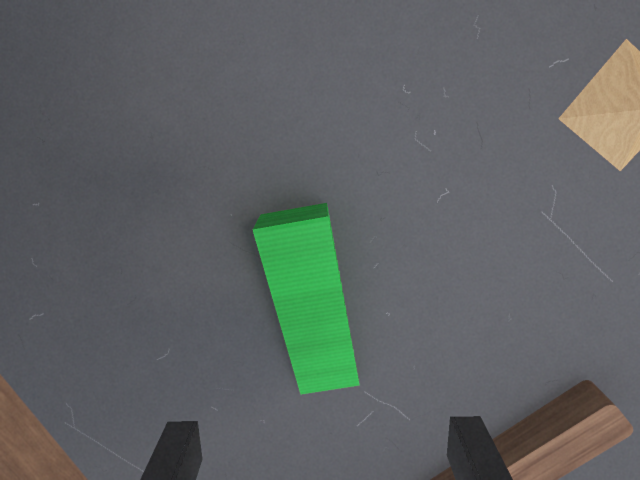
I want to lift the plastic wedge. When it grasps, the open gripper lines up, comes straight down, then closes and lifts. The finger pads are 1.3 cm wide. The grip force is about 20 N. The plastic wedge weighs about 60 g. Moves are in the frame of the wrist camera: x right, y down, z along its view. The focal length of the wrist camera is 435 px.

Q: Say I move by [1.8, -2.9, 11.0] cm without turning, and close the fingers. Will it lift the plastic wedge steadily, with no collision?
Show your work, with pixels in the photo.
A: Open fingertips: [290, 291] and [420, 288]
Their height above the table: 1.5 cm
Way in: a finger hits the plastic wedge at [273, 285].
Answer: No.

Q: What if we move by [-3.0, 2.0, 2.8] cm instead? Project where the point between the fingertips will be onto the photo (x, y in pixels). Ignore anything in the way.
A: [236, 460]

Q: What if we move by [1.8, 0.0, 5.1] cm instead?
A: [368, 379]

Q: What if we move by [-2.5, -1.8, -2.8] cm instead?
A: [207, 414]

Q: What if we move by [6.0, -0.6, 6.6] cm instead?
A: [461, 353]

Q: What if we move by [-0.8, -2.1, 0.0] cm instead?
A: [296, 363]

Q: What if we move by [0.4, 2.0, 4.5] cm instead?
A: [334, 436]

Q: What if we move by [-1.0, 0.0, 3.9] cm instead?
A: [297, 389]

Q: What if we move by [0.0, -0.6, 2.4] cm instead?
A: [323, 388]
